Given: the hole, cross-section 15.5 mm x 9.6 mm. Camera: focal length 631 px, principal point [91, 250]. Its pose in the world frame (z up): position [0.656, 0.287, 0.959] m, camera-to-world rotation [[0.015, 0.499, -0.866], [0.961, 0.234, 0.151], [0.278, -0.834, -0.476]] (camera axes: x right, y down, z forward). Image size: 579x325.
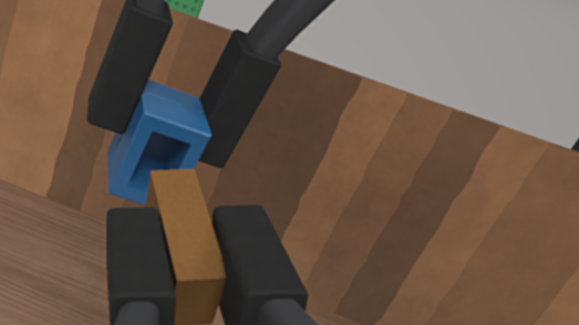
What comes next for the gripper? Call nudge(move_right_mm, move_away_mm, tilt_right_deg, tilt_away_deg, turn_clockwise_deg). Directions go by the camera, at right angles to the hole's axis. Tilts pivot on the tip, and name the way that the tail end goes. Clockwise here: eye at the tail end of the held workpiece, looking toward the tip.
nudge(-1.0, 1.2, -4, -17, 18)

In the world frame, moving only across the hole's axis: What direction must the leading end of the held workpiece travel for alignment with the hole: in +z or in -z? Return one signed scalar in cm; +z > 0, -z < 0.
-0.15

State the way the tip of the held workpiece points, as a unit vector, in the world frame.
[-0.93, -0.19, 0.31]

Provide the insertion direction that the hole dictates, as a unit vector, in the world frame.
[-1.00, 0.00, 0.10]

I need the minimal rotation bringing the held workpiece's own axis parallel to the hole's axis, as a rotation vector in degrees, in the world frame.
[-1, -13, -11]

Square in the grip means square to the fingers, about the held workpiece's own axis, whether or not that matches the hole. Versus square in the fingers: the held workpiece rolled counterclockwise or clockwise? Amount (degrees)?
3° clockwise

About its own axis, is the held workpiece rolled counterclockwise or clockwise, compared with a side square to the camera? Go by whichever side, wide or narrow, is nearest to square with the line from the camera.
Clockwise
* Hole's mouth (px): [158, 165]
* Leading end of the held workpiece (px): [167, 195]
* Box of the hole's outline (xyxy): [126, 130, 191, 198]
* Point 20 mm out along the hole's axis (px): [165, 211]
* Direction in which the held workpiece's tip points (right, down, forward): [-0.11, -0.77, 0.63]
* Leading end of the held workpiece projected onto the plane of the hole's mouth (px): [161, 160]
